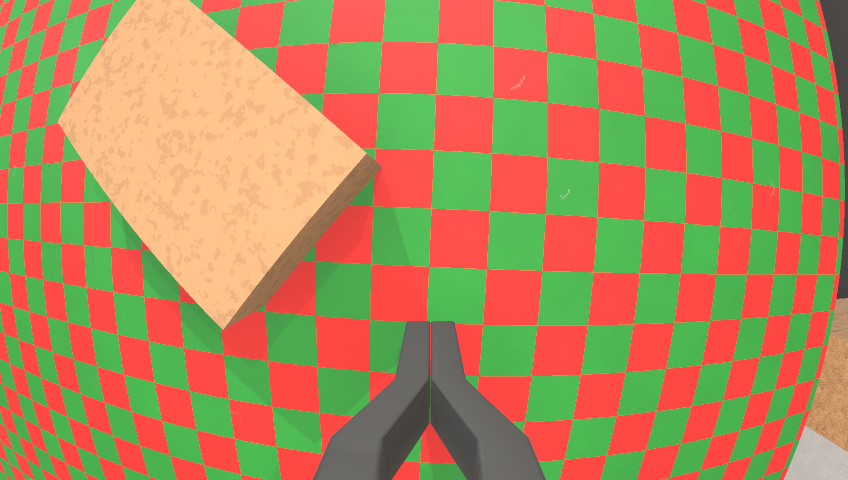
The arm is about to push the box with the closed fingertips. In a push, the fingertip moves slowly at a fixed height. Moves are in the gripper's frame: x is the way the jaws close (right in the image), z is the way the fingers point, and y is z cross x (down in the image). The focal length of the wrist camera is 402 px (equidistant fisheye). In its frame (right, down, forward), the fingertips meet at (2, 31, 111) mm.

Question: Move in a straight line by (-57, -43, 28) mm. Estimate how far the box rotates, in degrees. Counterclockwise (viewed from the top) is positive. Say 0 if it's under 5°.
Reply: 0

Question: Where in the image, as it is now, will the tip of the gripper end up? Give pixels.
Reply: (235, 169)
